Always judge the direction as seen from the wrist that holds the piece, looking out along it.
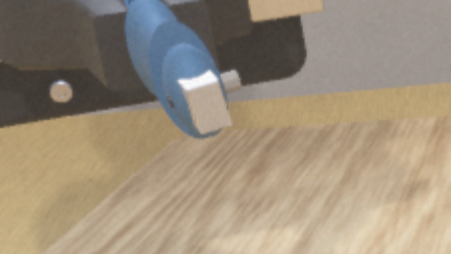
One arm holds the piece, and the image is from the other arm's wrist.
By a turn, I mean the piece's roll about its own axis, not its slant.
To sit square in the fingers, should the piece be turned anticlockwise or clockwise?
Anticlockwise
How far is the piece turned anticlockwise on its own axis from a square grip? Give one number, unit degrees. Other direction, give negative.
-7.3
